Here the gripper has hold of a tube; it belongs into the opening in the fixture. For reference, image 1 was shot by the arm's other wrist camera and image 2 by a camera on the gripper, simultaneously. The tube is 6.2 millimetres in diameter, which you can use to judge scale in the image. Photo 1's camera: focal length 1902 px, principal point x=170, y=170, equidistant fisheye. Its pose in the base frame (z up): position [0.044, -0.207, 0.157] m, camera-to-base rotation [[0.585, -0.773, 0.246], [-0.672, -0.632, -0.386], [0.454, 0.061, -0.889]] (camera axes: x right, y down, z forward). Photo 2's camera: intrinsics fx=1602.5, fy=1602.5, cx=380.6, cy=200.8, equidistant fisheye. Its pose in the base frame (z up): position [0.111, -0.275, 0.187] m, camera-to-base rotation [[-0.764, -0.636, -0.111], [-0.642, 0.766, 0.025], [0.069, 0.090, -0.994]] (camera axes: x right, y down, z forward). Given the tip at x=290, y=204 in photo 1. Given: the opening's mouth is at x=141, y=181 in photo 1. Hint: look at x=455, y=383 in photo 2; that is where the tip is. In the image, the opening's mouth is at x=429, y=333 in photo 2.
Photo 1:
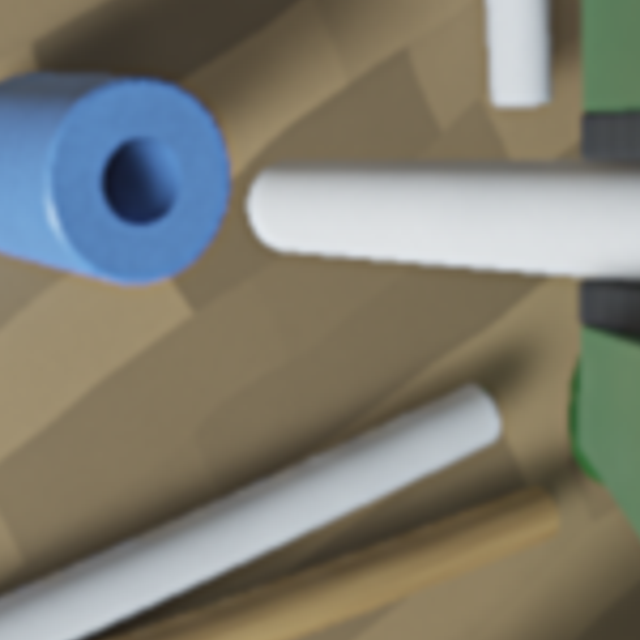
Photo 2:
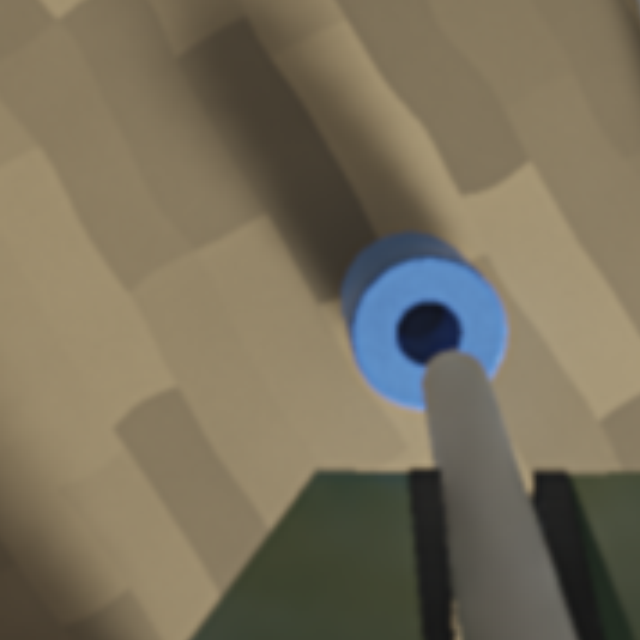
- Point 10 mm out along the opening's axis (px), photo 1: x=200, y=190
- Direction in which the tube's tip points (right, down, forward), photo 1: [-0.42, 0.00, 0.91]
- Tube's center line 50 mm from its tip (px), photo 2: x=502, y=580

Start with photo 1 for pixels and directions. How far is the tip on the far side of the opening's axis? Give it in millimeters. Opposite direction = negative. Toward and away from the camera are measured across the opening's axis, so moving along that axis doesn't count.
0

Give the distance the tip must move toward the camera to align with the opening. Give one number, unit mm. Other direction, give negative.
0
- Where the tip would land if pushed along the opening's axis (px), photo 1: x=136, y=181
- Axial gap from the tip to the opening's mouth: 24 mm
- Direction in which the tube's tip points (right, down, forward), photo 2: [-0.01, -0.13, 0.99]

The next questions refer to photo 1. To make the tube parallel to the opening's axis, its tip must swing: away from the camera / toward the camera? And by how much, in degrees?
Toward, 3 degrees

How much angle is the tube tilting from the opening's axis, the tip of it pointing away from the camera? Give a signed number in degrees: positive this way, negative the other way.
+3

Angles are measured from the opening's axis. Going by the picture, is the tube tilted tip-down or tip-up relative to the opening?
tip-down

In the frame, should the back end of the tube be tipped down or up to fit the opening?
down
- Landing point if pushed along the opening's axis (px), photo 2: x=429, y=337
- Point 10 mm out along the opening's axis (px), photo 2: x=438, y=350

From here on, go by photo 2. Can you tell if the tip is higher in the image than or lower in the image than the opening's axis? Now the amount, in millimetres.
0 mm
